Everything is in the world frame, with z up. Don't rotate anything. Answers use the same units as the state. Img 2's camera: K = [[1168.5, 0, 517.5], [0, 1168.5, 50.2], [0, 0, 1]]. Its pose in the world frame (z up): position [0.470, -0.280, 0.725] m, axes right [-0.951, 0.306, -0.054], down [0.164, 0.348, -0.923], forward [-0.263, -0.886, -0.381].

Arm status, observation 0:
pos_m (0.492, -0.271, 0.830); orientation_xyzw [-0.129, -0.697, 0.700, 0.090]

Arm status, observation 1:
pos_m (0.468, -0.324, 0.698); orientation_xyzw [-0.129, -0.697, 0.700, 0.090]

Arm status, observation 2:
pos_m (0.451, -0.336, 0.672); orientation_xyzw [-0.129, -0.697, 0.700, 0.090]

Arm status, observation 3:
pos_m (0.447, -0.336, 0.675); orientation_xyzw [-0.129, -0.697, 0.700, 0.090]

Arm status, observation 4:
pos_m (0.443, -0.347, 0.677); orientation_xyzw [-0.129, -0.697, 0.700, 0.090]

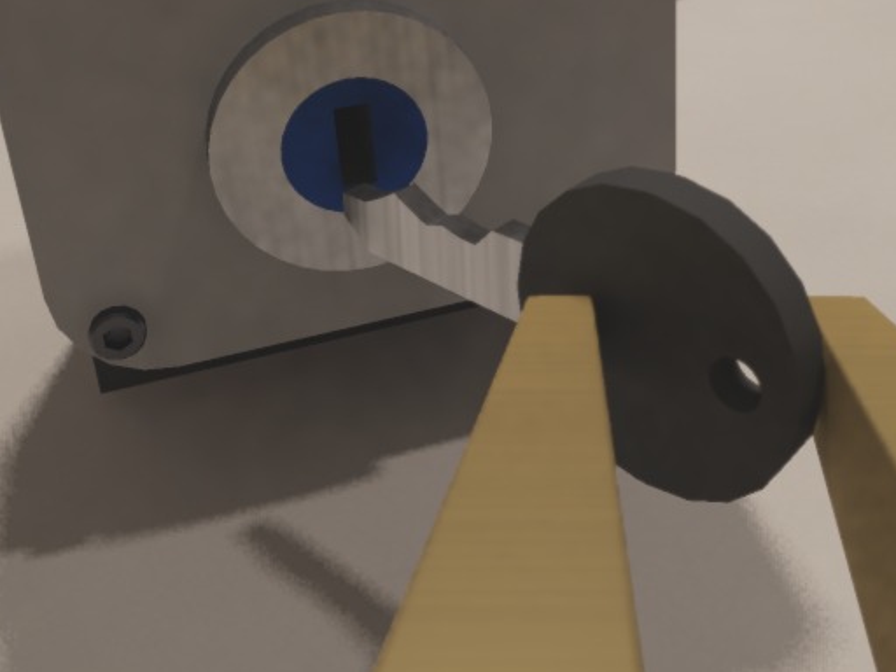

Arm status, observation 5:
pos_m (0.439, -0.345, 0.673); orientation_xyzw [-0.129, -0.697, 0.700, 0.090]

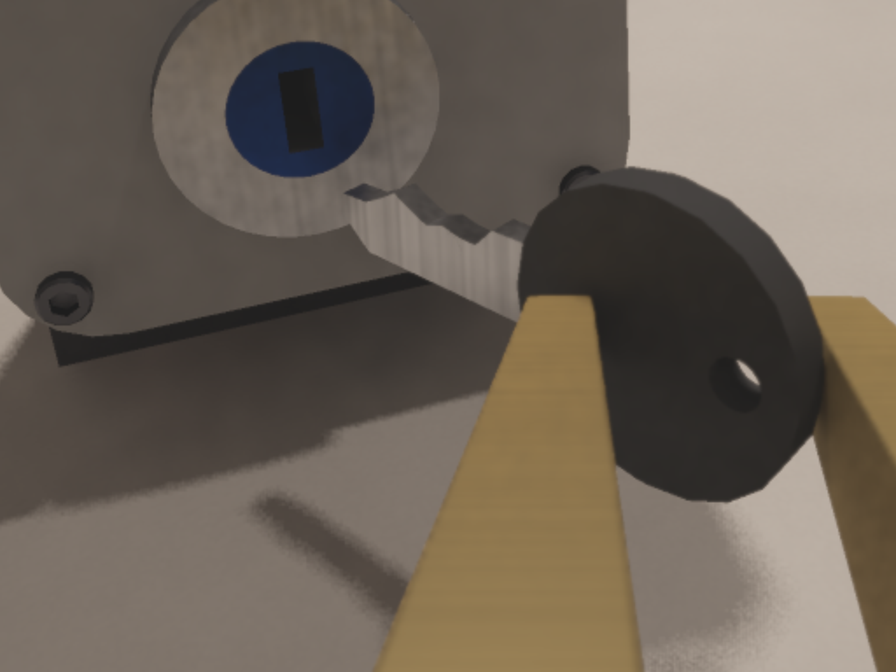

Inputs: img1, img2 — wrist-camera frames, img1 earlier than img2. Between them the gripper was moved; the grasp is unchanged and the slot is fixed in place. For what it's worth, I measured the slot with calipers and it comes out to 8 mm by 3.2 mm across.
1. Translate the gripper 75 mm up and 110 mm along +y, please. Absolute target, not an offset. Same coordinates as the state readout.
(0.439, -0.235, 0.748)
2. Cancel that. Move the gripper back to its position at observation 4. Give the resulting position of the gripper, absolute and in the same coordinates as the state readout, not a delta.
(0.443, -0.347, 0.677)
